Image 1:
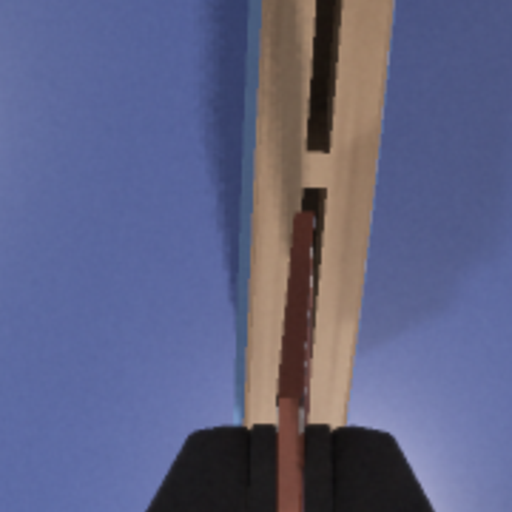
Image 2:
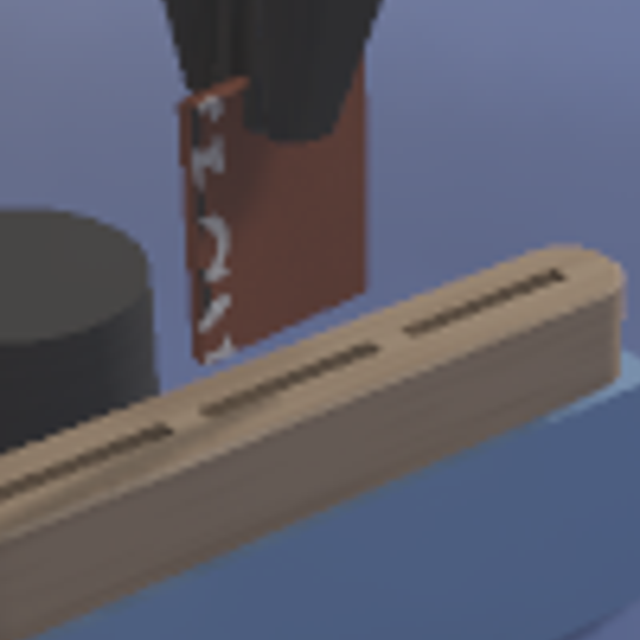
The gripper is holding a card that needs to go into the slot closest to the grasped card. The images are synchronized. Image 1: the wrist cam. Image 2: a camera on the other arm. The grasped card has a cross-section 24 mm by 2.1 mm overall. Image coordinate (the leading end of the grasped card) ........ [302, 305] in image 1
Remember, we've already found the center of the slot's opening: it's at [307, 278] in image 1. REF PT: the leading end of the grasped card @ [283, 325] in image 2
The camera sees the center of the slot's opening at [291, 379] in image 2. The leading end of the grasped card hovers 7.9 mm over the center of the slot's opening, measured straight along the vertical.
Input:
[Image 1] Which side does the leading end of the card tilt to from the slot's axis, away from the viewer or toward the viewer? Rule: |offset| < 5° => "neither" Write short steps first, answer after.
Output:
If it were straight, the card would be seen about 34° from end-on
It's seen about 33° from end-on
Its rear end leans 34 - 33 = 1° toward the viewer, so its leading end points away from the viewer
Final answer: neither
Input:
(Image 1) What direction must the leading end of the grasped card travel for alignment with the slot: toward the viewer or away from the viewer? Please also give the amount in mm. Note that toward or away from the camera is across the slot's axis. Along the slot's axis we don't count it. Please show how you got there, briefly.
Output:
Image 1: leading end at [302, 305], slot at [307, 278]
Image 2: leading end at [283, 325], slot at [291, 379]
Let g be the gap along the axis, d the offset away from image 1's camera, and s the offset to the right in image 1
s ≈ -0.6 mm
In image 1 it looks 3.1 mm out along the axis: 0.54 g + 0.84 d = 3.1
In image 2 it looks 6.1 mm out along the axis: 0.86 g + 0.34 d + 0.38 s = 6.1
Solving: g = 7.9 mm, d = -1.4 mm
Final answer: 1.4 mm away
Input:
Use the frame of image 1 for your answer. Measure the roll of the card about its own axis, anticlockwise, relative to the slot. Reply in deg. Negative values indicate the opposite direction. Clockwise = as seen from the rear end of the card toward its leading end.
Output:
3
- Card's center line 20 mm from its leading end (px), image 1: [295, 417]
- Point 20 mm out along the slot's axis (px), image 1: [310, 382]
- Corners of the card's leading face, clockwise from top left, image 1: [294, 210], [313, 211], [310, 388], [293, 388]
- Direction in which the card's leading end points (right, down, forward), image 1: [0.05, -0.44, 0.90]
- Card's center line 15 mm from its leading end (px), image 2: [278, 209]
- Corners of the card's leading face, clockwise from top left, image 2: [192, 360], [357, 285], [369, 292], [205, 368]
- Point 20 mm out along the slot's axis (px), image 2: [284, 223]
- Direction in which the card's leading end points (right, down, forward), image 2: [-0.12, 0.77, 0.63]
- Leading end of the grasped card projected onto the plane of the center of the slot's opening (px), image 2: [285, 385]
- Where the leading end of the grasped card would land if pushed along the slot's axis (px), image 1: [302, 268]
